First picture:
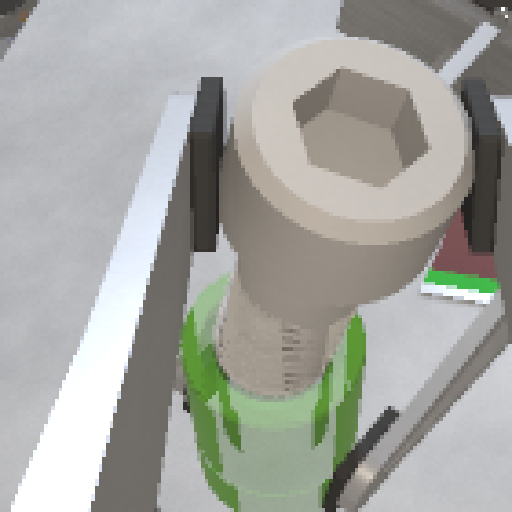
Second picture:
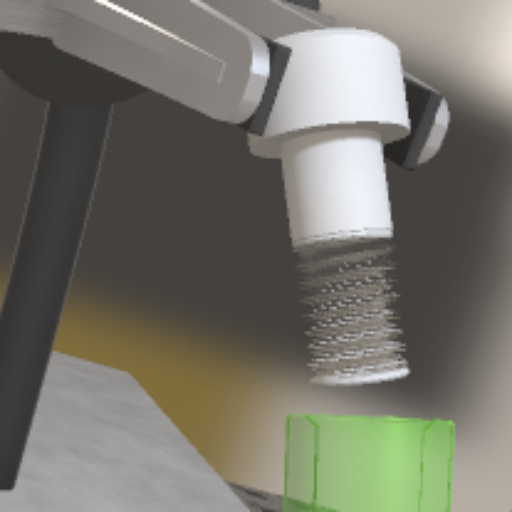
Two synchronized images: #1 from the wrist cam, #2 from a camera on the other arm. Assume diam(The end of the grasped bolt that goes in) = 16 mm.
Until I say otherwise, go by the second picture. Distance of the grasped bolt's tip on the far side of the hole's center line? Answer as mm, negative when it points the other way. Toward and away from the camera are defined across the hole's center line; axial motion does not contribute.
+2.5
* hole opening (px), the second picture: x=370, y=417

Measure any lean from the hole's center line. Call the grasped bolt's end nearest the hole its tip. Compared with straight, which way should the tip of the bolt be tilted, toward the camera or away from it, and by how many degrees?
Toward the camera, 6°

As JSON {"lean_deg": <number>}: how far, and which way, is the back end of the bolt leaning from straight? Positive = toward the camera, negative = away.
{"lean_deg": 6}
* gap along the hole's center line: 5.6 mm
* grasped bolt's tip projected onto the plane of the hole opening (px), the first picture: x=271, y=362
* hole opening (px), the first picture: x=273, y=342
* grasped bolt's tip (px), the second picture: x=360, y=380
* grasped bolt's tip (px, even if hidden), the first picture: x=271, y=344
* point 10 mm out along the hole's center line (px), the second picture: x=372, y=351
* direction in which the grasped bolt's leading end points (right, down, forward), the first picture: [-0.19, 0.62, 0.76]
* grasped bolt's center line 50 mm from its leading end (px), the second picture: x=320, y=66
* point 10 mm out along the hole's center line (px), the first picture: x=271, y=309

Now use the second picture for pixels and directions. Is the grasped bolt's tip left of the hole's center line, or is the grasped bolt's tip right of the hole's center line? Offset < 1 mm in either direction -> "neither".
left
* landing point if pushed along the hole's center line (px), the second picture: x=358, y=416

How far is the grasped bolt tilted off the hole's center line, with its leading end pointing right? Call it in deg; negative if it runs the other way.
+9
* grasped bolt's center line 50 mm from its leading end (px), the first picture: x=355, y=140

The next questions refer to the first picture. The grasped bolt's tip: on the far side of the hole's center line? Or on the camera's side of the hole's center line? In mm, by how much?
camera's side, 3.0 mm
